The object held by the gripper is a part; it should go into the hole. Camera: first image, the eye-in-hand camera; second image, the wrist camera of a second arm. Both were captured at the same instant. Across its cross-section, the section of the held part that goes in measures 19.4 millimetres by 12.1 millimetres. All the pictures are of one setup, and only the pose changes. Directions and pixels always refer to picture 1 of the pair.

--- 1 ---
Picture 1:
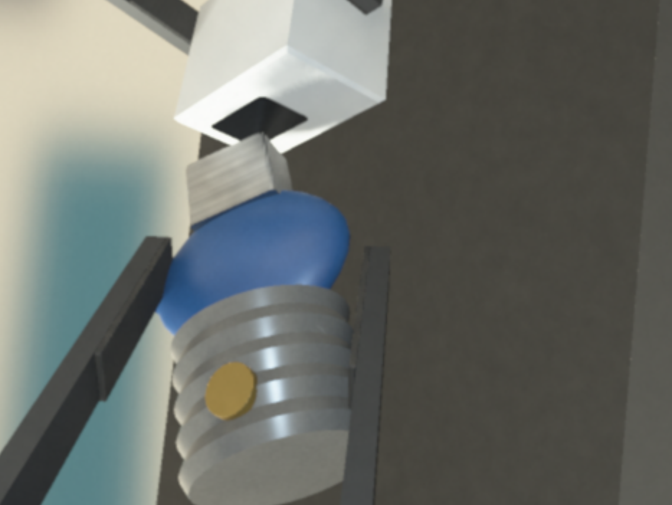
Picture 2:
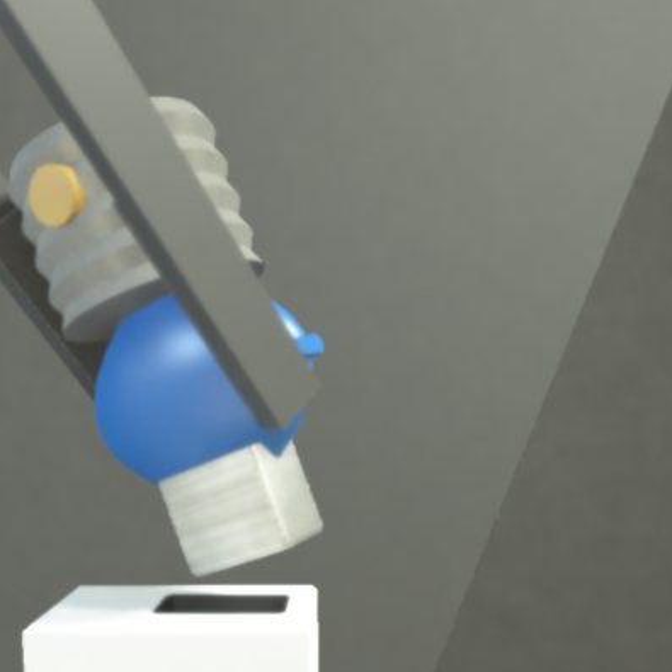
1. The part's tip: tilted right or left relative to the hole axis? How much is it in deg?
left, 14°
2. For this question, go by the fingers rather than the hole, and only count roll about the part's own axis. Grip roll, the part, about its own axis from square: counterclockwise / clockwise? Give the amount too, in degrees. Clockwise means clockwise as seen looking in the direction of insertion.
counterclockwise, 21°
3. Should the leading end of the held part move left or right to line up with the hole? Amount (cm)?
right, 0.3 cm
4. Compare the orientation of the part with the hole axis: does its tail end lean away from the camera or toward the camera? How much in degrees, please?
toward, 15°
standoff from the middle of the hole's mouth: 0.8 cm

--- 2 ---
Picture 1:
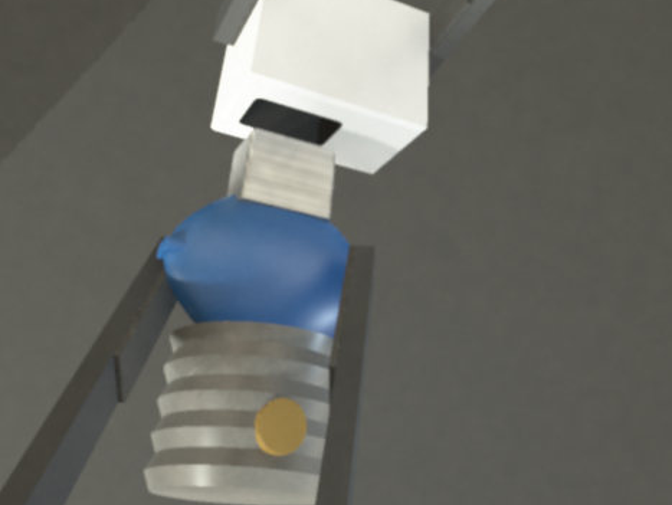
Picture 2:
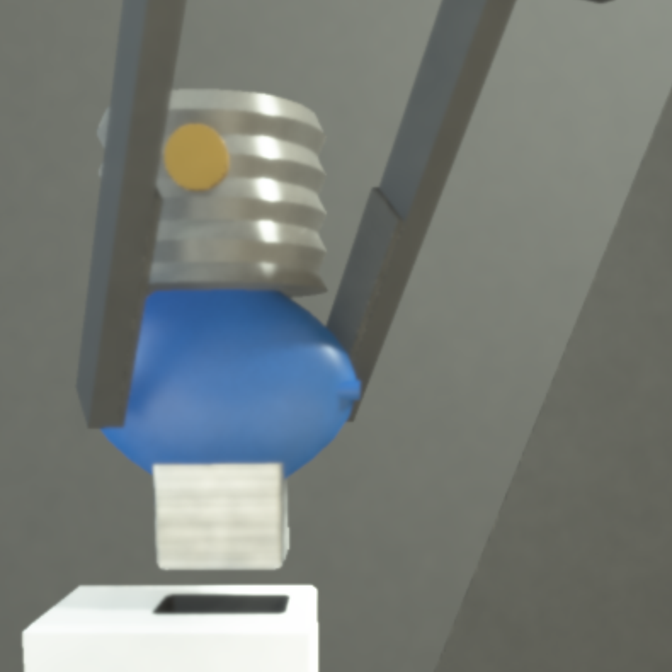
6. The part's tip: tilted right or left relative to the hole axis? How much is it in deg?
0°
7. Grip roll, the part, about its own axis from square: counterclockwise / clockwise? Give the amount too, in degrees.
clockwise, 28°
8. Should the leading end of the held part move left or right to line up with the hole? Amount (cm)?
0.0 cm
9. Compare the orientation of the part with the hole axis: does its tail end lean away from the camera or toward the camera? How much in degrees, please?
0°
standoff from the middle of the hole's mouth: 0.7 cm

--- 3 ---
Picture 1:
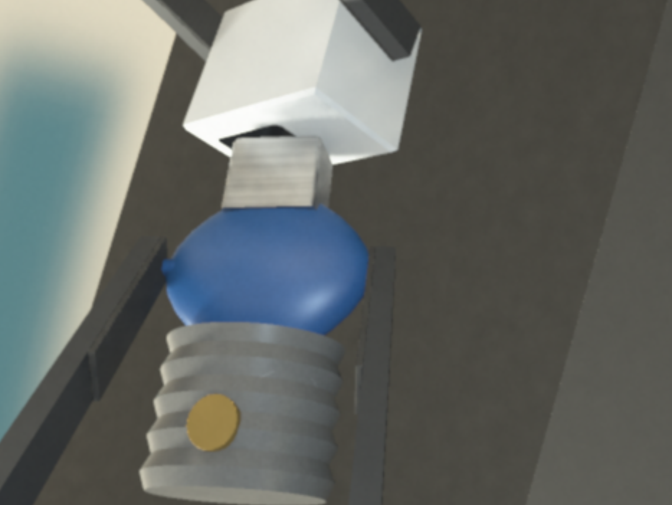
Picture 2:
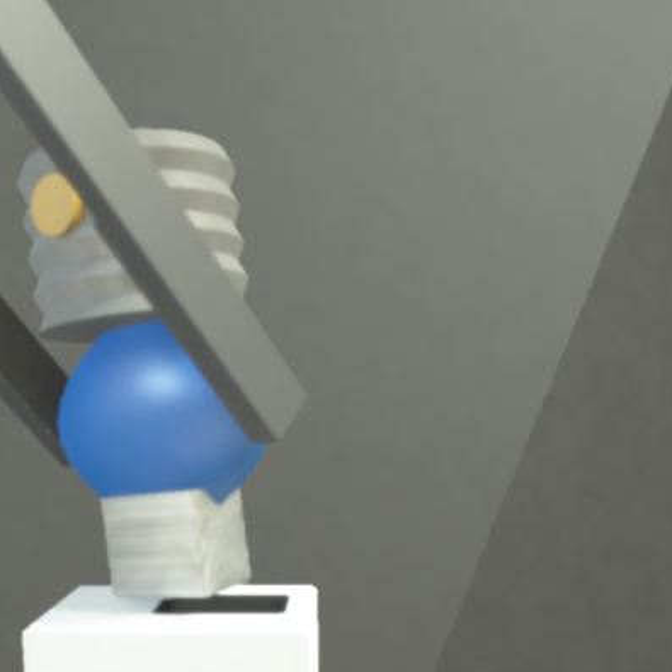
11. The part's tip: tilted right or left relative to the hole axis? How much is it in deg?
left, 7°
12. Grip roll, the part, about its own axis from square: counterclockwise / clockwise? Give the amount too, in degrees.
counterclockwise, 9°
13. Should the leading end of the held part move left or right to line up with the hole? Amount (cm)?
left, 0.4 cm
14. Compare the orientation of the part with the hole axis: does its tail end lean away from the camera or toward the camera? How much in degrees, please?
toward, 3°
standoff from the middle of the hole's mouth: 0.2 cm

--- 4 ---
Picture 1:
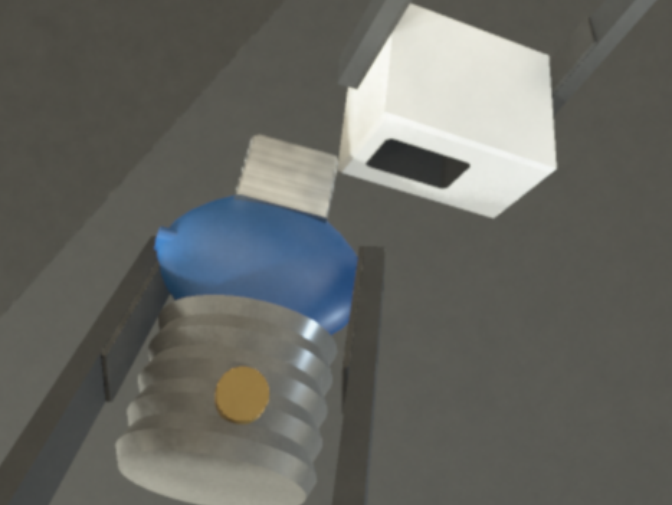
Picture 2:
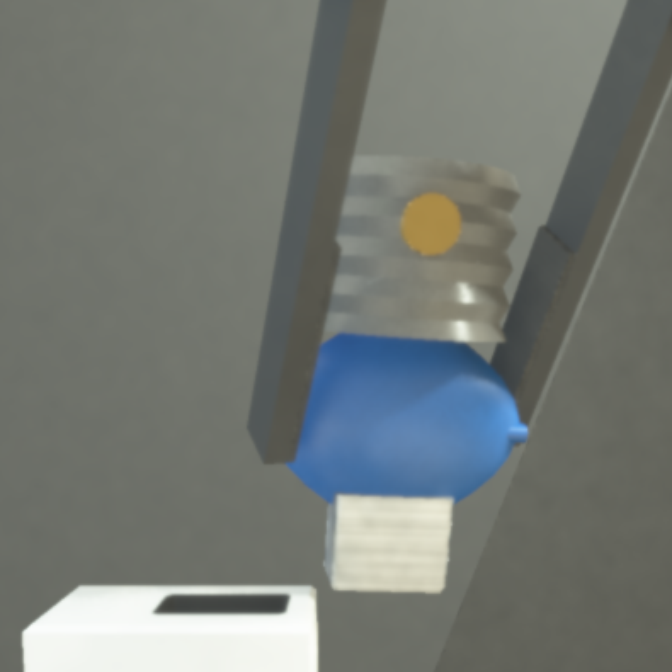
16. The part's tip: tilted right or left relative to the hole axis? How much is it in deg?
right, 2°
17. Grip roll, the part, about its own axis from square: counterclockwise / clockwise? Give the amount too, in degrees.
clockwise, 17°
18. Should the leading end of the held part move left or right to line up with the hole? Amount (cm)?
right, 2.8 cm
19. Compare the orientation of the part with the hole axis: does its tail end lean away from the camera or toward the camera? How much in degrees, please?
toward, 5°
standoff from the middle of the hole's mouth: 0.1 cm

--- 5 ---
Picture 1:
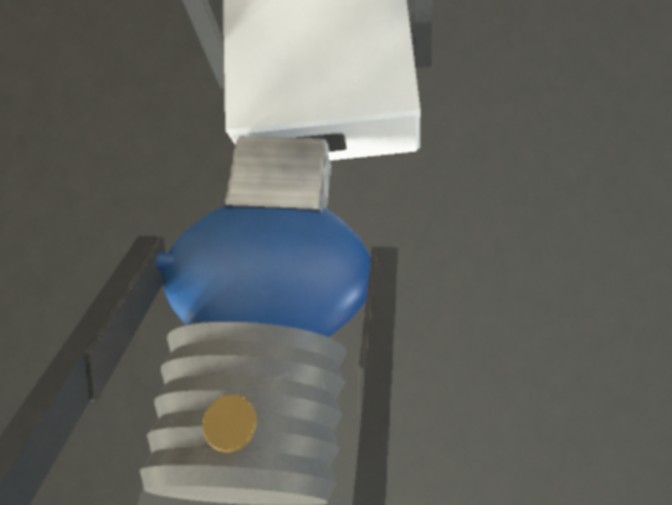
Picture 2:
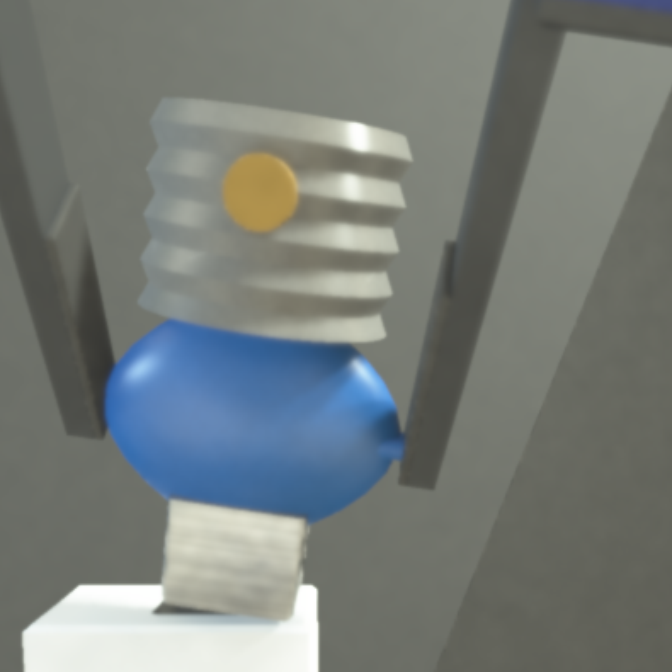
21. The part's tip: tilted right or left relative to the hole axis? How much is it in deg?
right, 9°
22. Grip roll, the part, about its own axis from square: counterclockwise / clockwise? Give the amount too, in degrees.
0°
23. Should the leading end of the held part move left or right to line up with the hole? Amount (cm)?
right, 0.4 cm
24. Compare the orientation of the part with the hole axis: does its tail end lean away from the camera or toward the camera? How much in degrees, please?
toward, 9°
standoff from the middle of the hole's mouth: 0.3 cm
